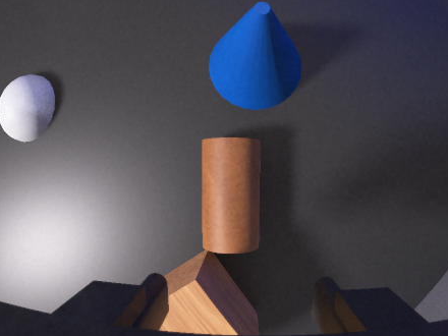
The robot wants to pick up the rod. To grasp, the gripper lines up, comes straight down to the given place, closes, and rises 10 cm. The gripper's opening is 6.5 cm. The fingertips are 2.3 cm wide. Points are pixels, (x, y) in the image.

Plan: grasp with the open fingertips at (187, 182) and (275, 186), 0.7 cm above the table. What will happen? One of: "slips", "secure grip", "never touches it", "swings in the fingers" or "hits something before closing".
secure grip
